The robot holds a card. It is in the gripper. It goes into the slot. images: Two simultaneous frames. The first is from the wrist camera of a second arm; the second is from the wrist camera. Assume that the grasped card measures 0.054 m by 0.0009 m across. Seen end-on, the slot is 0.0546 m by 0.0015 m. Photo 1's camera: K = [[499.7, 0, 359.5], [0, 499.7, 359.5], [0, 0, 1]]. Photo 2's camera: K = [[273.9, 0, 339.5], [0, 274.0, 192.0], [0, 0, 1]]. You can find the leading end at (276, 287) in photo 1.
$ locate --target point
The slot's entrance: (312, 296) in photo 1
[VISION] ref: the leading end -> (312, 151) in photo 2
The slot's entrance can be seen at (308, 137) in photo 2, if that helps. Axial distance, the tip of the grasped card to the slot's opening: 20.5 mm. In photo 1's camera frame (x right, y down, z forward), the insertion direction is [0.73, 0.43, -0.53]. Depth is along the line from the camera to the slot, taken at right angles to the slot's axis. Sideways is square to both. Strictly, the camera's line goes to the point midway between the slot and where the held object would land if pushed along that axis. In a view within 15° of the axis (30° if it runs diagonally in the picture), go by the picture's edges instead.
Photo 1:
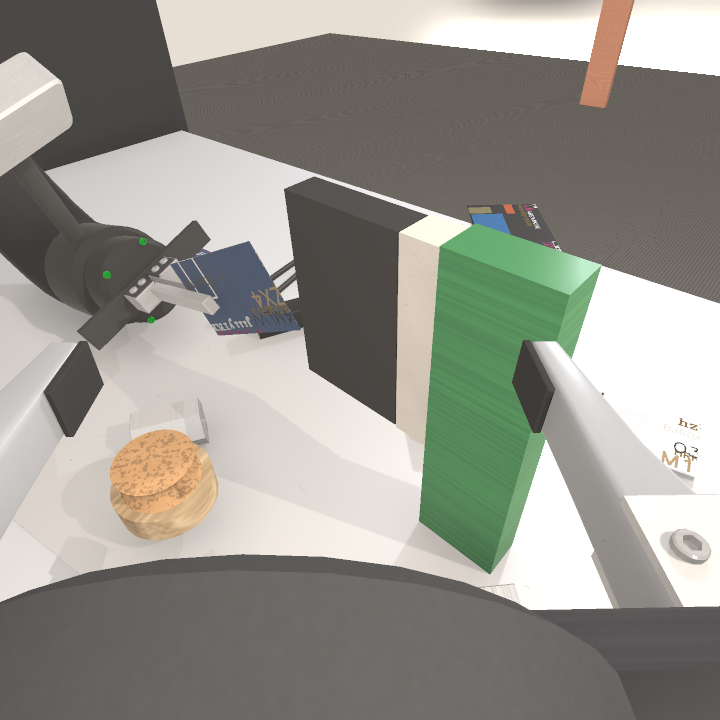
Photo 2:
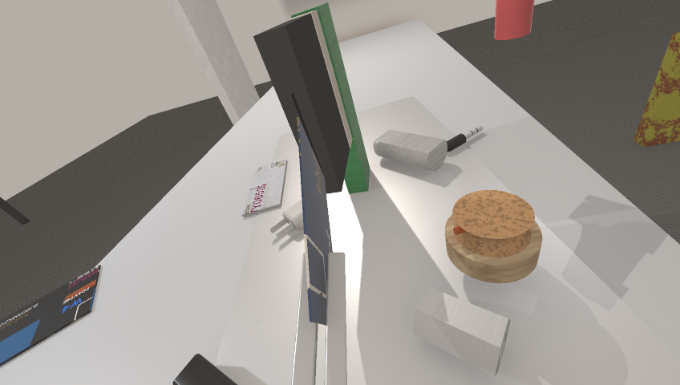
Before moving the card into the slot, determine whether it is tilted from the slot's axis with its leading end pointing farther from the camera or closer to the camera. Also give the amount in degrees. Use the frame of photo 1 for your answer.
15° closer
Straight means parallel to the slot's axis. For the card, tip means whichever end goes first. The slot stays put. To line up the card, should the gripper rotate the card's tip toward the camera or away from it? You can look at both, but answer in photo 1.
Rotate the tip 15° away from the camera.
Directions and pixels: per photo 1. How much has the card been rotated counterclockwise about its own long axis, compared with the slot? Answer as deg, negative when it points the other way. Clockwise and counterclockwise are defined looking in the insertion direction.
-6
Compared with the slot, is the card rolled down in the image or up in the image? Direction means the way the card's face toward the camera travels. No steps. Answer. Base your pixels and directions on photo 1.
down
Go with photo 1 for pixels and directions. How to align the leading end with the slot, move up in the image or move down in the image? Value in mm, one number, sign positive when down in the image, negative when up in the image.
-4.9
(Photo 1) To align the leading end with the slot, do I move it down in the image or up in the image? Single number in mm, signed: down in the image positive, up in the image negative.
-4.9
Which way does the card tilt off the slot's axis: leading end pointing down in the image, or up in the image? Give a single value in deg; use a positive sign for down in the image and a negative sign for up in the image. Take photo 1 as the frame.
-22
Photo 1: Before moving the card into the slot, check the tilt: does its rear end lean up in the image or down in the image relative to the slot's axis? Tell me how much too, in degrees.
22° down
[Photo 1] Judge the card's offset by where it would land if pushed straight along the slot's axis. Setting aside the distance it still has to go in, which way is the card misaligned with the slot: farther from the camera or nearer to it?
Nearer
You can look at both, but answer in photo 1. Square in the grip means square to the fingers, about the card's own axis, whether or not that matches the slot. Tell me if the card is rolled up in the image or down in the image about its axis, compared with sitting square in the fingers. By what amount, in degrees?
11° up
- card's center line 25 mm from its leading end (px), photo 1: (249, 292)
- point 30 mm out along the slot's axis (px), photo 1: (274, 276)
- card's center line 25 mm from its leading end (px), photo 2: (316, 191)
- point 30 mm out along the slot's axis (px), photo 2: (296, 163)
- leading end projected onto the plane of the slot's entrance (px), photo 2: (319, 134)
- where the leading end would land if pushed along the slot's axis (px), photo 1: (302, 301)
